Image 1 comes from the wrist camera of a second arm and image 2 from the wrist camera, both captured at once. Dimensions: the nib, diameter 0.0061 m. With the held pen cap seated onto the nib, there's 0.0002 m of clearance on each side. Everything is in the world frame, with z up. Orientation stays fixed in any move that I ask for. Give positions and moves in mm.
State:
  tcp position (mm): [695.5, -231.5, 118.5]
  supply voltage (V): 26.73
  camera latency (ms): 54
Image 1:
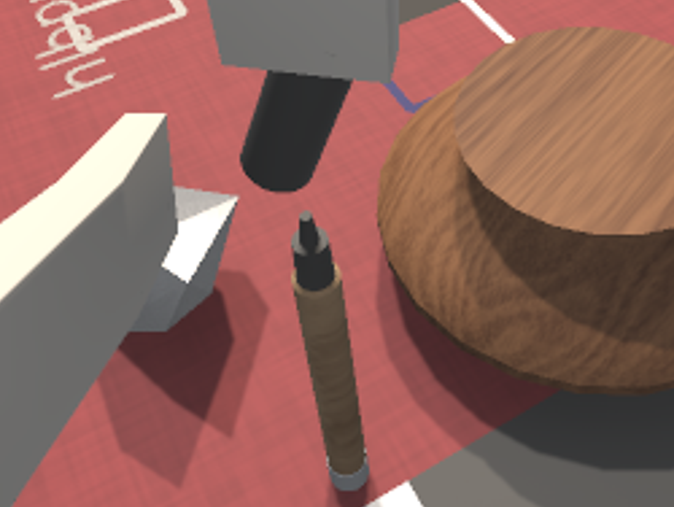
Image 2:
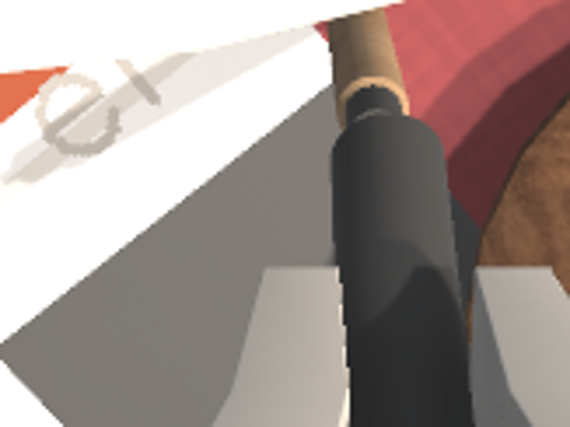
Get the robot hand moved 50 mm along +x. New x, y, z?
[745.5, -231.5, 118.5]

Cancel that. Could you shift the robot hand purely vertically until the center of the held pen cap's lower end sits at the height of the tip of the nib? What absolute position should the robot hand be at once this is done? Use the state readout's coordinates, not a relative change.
[695.5, -231.5, 107.9]
